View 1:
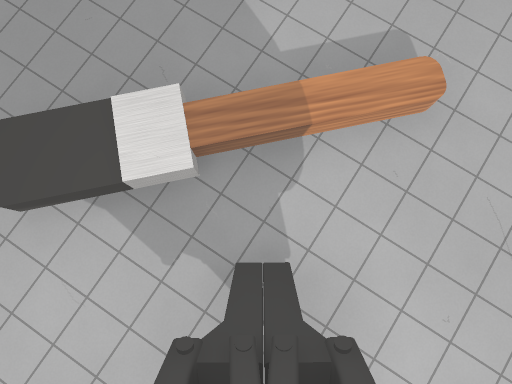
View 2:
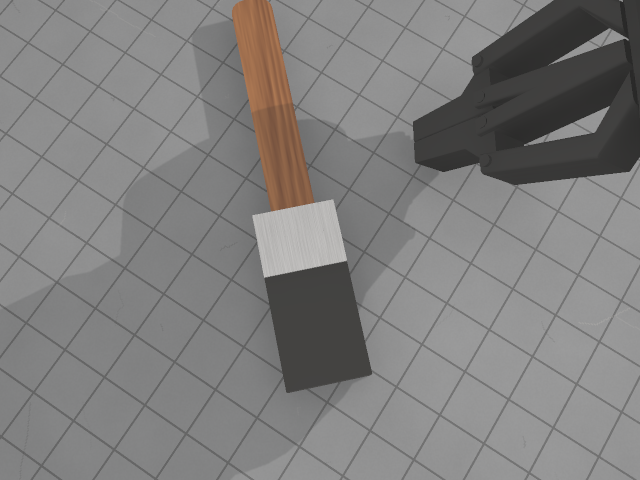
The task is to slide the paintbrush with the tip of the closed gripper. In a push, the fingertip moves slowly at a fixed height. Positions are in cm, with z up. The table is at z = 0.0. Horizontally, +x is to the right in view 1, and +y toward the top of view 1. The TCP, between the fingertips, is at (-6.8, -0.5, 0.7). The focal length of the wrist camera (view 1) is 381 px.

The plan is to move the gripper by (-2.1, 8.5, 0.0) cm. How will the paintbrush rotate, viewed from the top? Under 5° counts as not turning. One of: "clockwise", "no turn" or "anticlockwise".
anticlockwise
